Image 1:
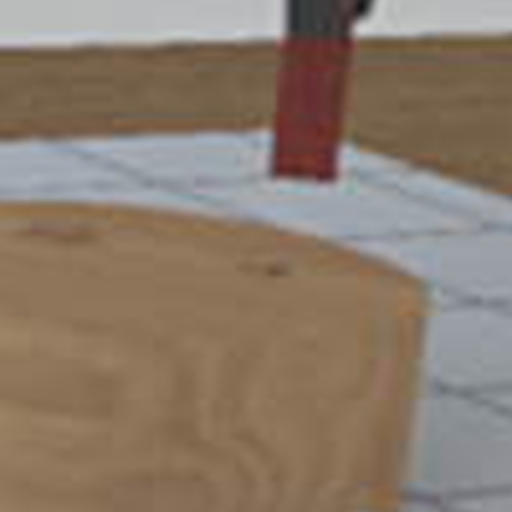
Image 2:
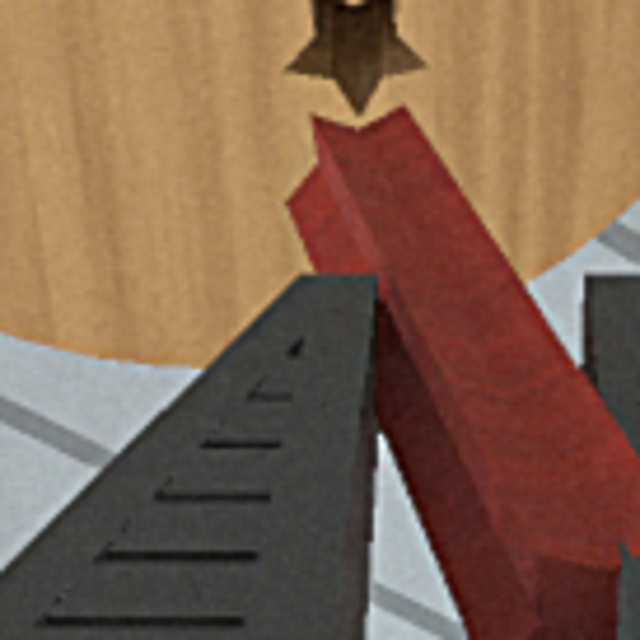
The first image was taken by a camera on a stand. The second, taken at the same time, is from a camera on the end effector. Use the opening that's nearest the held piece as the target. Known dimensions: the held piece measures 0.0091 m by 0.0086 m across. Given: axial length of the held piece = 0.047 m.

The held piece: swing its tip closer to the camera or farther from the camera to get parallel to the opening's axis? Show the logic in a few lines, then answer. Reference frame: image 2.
Tip at (360, 171)
30 mm back along its center line: (487, 407)
If it were straight, that would be at (370, 451)
The difference has a component of 34.0 px closer to the camera
At about 18.9 px/mm, that's 34.0 / 18.9 = 1.8 mm
Its tail end leans asin(1.8 / 30) = 3° that way, so its tip points farther from the camera
Final answer: Closer
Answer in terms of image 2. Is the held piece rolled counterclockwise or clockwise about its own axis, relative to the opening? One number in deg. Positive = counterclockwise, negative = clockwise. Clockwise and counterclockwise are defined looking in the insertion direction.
0
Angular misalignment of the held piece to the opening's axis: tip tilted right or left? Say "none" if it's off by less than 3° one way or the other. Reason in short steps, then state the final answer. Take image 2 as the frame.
Tip at (360, 171)
30 mm back along its center line: (487, 407)
If it were straight, that would be at (370, 451)
The difference has a component of 118.4 px right
At about 22.46 px/mm, that's 118.4 / 22.46 = 5.3 mm
Its tail end leans asin(5.3 / 30) = 10° that way, so its tip points left
Final answer: Left
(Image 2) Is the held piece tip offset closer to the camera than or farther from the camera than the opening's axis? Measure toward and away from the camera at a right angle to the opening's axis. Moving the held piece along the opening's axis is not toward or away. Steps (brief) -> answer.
Image 2: tip at (360, 171), opening at (356, 46)
Image 1: tip at (300, 181), opening at (267, 270)
Let g be the gap along the axis, d the offset away from image 2's camera, and s the offset to the right in image 2
s ≈ 0.0 mm
In image 2 it looks 7.2 mm out along the axis: 0.35 g + 0.94 d = 7.2
In image 1 it looks 12.3 mm out along the axis: 0.98 g - 0.06 d + 0.21 s = 12.3
Solving: g = 12.7 mm, d = 2.9 mm
Final answer: Farther
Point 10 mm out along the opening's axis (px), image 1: (277, 198)
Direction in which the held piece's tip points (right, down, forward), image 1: [-0.10, 0.99, 0.12]
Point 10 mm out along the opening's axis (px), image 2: (358, 106)
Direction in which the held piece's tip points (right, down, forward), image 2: [-0.25, -0.47, 0.85]
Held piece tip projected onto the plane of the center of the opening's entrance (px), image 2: (357, 88)
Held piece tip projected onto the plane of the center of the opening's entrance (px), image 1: (288, 274)
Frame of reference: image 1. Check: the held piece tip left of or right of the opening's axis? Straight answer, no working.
Right
